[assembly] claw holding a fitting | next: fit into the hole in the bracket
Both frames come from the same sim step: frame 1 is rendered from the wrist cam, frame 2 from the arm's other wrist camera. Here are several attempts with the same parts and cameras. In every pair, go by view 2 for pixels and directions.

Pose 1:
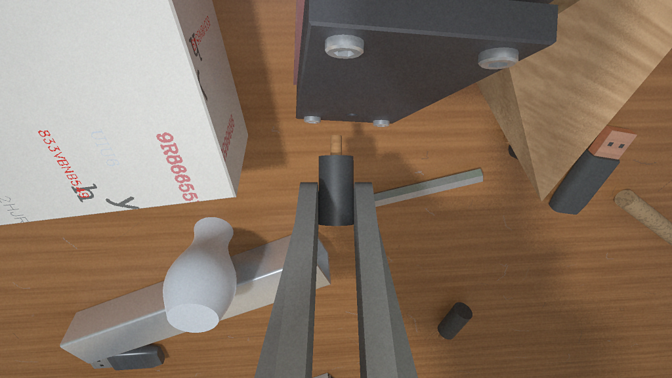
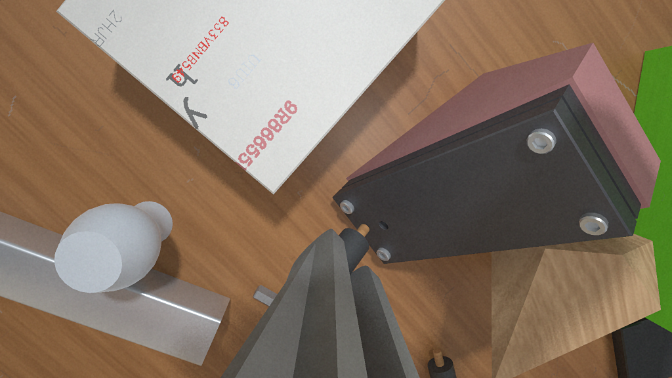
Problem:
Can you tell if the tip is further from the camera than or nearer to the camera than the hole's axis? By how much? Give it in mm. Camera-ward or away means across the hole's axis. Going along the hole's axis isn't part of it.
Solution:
nearer, 1.6 mm

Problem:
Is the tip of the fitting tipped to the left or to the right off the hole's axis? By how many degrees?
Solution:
left, 2°

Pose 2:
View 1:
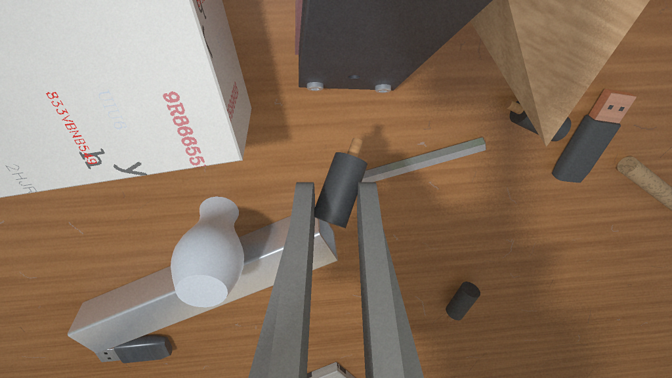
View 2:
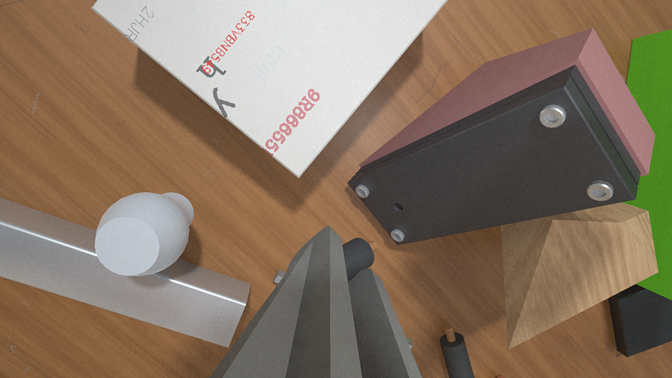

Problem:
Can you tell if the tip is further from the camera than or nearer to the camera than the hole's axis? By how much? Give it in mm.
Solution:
further, 0.7 mm

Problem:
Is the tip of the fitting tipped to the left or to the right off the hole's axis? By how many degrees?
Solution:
right, 16°
